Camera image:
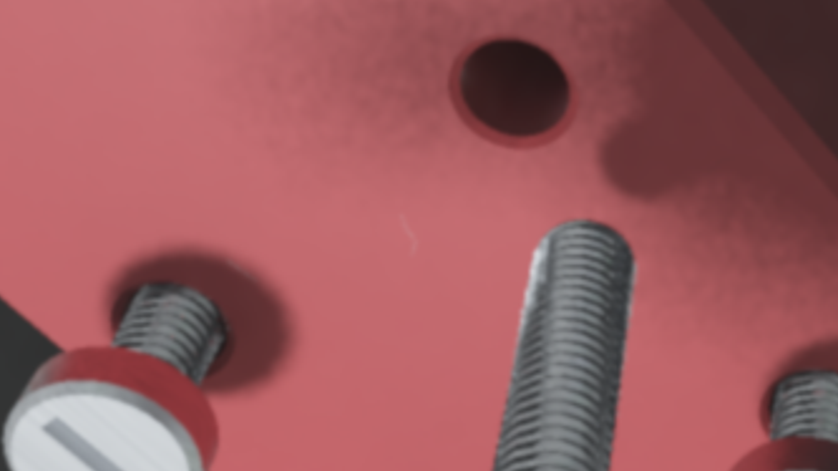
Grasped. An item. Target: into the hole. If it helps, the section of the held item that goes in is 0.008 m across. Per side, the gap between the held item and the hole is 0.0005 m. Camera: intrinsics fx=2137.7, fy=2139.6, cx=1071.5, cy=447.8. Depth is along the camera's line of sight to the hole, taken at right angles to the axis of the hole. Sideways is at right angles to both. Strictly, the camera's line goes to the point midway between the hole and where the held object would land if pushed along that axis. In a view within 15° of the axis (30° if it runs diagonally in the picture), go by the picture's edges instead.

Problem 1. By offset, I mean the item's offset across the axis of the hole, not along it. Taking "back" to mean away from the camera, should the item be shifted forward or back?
forward
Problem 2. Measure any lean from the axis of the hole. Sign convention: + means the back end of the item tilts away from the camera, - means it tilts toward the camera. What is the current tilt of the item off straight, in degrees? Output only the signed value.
-2.4
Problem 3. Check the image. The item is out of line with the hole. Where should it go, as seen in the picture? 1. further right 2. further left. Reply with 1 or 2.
2
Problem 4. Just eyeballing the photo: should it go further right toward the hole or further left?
It should go further left.
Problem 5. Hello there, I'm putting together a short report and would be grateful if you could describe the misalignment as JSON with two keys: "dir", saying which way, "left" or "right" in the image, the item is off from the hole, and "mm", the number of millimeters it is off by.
{"dir": "right", "mm": 9}
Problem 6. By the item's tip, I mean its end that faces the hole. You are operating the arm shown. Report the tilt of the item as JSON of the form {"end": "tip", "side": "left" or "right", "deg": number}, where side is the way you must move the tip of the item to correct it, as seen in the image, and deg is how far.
{"end": "tip", "side": "right", "deg": 2.8}
